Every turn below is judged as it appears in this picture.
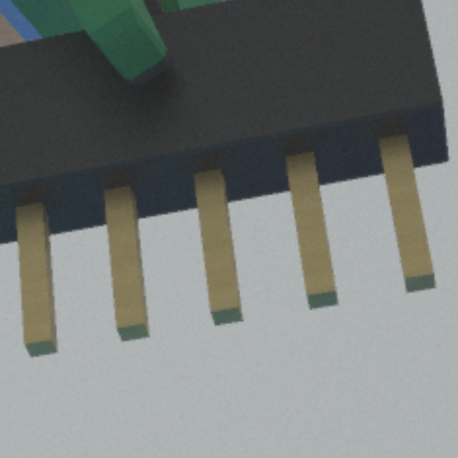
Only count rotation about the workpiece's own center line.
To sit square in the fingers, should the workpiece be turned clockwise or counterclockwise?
counterclockwise
